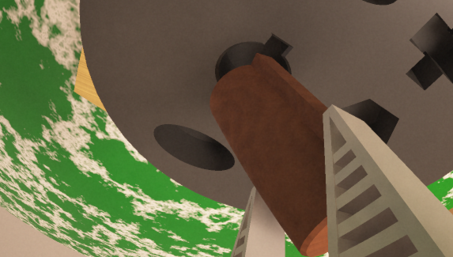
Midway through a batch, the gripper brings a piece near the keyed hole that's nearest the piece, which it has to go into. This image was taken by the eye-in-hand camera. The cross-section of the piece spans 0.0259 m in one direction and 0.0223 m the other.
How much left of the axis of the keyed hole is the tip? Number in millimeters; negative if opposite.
2.1
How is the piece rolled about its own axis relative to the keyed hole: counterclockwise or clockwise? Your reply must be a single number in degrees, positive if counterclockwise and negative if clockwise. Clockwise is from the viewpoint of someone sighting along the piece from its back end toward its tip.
5.1
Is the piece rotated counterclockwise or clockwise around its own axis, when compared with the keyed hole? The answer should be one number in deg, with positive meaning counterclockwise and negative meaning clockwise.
5.1
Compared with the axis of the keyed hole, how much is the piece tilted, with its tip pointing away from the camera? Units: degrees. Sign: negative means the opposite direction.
8.3
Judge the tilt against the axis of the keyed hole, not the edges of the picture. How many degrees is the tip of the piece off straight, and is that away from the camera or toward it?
8.3°, away from the camera
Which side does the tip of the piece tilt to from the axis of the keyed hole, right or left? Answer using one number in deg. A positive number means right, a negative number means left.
-28.5
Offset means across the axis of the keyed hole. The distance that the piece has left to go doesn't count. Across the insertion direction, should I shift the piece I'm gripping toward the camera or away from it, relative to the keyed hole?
I should shift it toward the camera.
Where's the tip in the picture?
[243, 95]
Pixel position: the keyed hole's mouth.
[252, 75]
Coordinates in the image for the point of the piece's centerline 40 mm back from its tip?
[318, 190]
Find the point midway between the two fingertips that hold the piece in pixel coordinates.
[301, 160]
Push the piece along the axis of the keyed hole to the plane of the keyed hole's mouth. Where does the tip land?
[245, 83]
